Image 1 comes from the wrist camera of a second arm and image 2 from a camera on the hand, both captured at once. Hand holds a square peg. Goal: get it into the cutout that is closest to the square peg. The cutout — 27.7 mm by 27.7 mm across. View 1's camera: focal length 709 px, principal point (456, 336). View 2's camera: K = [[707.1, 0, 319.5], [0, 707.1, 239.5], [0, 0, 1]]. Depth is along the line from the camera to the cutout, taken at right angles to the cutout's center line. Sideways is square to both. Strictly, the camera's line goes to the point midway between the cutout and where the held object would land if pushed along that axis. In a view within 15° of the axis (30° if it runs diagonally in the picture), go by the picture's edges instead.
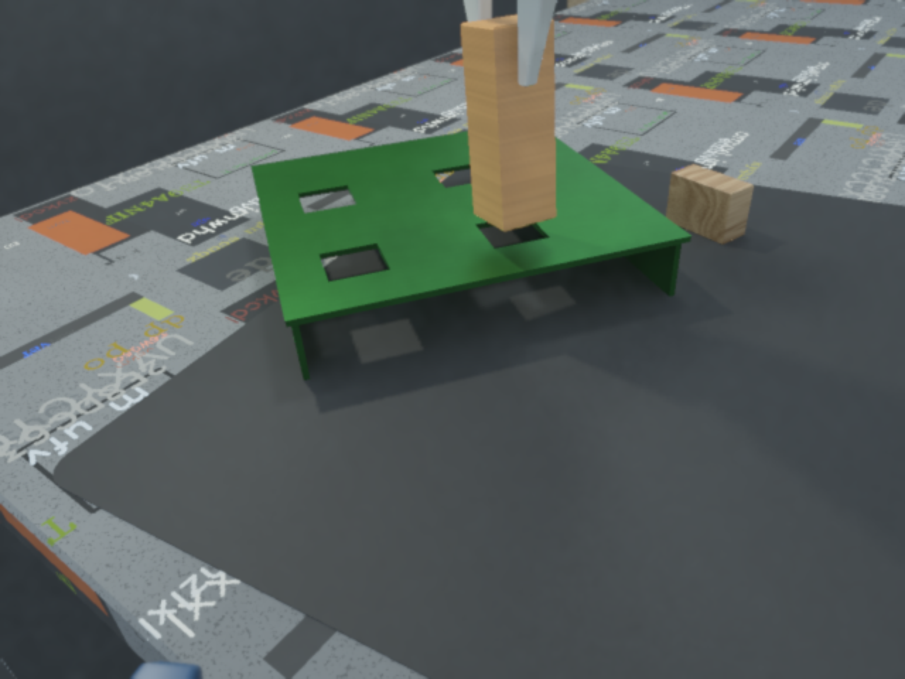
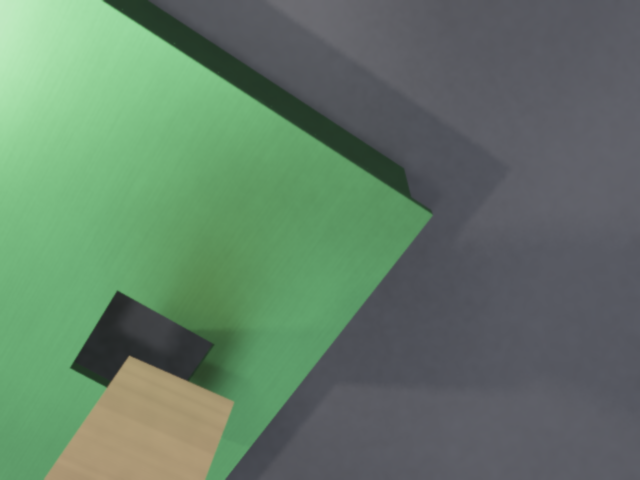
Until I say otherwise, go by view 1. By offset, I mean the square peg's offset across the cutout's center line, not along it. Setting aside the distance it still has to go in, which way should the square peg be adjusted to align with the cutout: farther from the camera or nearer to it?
Farther

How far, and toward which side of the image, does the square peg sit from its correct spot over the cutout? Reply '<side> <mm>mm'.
right 1mm

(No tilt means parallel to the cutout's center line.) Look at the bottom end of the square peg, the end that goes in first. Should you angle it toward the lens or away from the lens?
away

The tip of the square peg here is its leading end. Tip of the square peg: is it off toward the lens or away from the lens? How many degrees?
Toward the lens, 5°

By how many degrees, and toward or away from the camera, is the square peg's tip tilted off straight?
5 degrees, toward the camera.

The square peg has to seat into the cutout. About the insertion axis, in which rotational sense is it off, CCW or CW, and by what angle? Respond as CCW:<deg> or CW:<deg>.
CCW:9

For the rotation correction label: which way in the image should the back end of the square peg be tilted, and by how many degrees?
Right, 2°
